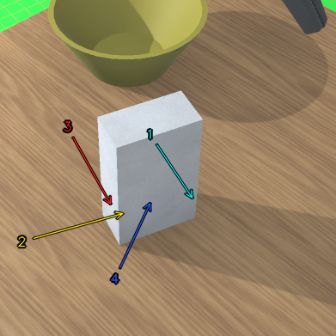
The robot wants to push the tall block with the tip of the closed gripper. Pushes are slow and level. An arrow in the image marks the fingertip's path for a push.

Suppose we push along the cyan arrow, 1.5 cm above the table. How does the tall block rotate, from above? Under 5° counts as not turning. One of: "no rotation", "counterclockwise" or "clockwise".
clockwise
